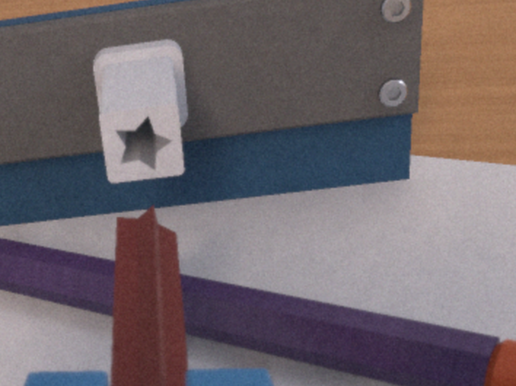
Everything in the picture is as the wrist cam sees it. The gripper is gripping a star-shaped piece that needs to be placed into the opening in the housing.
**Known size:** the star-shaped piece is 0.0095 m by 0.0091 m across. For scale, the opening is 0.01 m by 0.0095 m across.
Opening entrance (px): (142, 144)
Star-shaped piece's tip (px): (143, 233)
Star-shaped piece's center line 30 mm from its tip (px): (145, 342)
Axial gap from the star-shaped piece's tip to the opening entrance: 0.023 m
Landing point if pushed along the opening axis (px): (142, 174)
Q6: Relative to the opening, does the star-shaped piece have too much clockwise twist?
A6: Yes.
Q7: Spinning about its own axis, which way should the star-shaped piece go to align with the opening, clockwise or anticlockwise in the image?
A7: It should go anticlockwise.
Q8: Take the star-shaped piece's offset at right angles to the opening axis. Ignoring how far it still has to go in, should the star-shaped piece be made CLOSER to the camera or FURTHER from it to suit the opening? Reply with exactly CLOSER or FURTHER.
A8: CLOSER
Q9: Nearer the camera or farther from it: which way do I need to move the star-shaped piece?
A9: Nearer the camera.
